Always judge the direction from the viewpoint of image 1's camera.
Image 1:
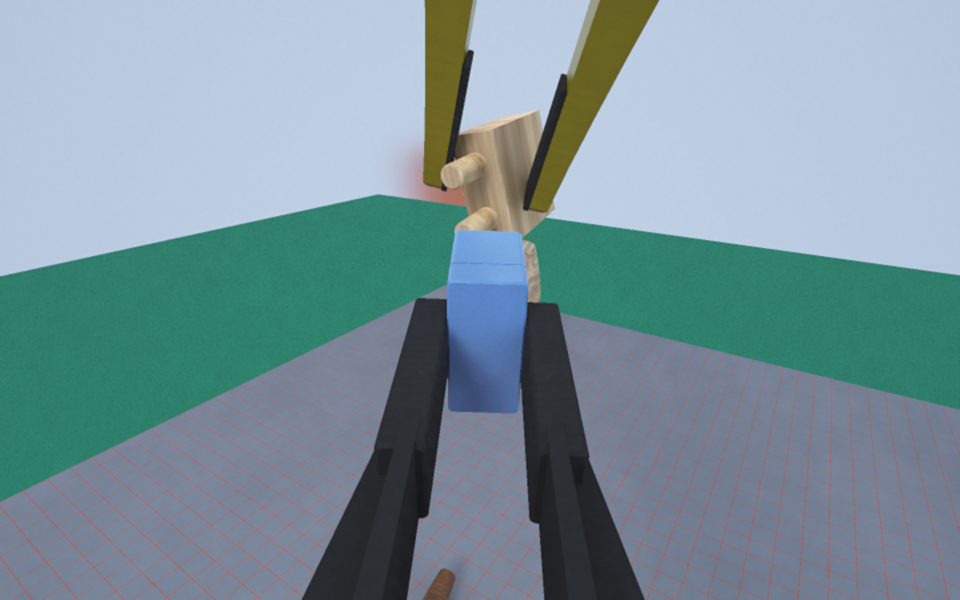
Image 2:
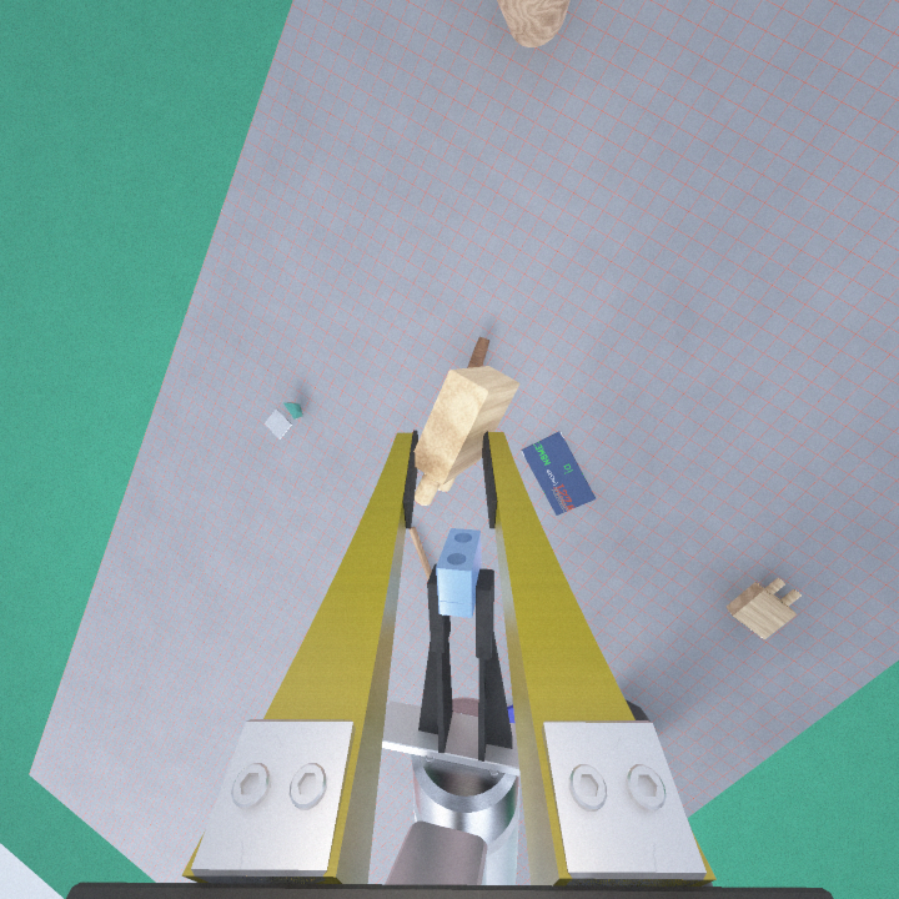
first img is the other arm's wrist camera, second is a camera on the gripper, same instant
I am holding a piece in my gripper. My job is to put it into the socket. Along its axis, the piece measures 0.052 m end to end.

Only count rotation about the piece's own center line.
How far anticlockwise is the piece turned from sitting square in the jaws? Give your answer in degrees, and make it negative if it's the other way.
28
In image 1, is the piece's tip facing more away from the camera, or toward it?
Toward
